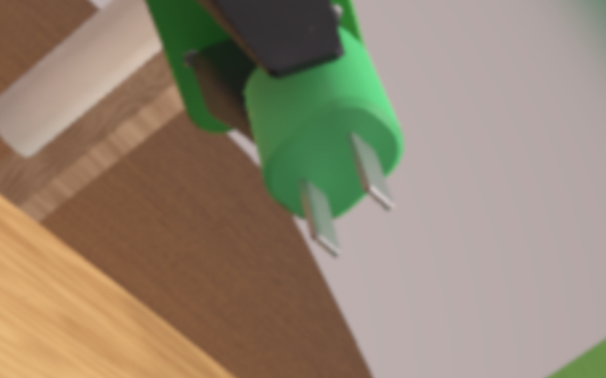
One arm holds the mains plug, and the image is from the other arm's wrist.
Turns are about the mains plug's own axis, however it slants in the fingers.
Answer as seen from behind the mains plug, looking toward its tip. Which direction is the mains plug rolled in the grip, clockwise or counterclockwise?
Clockwise

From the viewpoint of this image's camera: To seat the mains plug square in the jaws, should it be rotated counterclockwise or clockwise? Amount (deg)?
31° clockwise
